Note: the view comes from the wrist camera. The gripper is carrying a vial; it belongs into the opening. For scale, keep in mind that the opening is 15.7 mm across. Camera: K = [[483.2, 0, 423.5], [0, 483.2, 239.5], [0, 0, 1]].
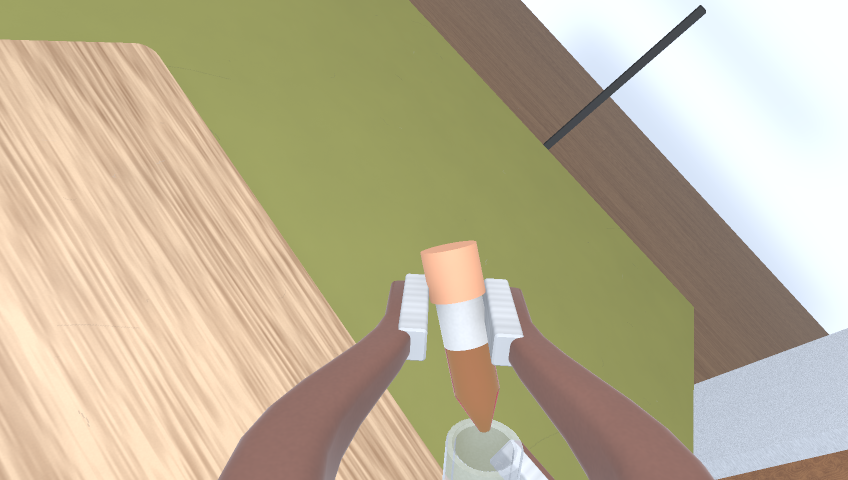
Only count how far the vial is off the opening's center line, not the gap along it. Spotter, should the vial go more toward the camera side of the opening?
Yes

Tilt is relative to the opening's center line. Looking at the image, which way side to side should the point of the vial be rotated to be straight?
Left

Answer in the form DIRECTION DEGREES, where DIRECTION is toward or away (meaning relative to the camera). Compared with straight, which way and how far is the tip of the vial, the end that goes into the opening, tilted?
toward 13
